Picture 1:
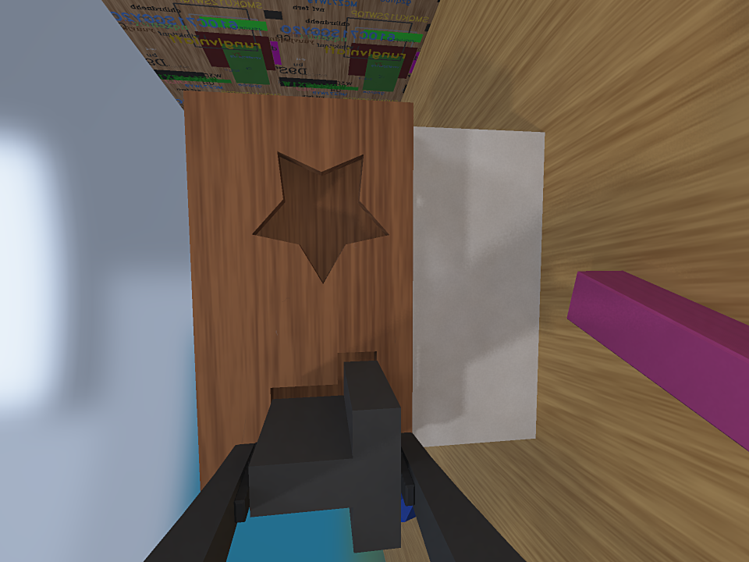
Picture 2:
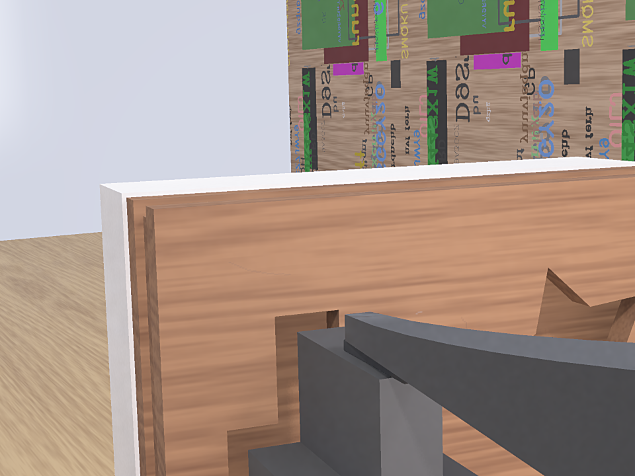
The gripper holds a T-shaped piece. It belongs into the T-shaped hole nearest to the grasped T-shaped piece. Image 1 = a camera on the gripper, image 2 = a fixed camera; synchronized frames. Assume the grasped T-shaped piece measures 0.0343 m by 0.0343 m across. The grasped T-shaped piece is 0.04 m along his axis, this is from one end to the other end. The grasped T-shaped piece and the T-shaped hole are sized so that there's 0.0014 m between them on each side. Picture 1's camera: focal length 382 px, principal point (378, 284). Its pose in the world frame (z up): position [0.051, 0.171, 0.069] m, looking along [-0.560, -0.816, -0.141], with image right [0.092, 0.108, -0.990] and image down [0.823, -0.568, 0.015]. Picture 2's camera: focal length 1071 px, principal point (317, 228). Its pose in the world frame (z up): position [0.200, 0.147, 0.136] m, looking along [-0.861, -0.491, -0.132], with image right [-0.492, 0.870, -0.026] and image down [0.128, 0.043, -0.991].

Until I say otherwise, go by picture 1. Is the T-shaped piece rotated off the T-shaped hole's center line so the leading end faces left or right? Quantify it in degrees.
Right, 0.1 deg
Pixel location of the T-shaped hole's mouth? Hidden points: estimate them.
(324, 405)
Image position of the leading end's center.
(326, 413)
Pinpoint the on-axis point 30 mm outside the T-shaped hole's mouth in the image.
(325, 447)
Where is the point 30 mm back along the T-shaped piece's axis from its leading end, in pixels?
(326, 462)
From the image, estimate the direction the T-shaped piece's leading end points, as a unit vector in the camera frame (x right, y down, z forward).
[-0.14, -0.08, 0.99]
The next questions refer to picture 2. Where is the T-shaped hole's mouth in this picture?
(309, 398)
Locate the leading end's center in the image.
(326, 410)
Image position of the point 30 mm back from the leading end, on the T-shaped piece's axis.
(388, 454)
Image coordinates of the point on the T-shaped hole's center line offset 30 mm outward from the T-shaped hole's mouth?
(366, 439)
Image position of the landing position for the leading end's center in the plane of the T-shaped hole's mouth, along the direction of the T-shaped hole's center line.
(311, 399)
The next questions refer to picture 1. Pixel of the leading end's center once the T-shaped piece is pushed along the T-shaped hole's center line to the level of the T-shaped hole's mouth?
(326, 403)
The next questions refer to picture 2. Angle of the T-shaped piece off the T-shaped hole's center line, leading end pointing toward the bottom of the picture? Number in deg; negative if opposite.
0.1
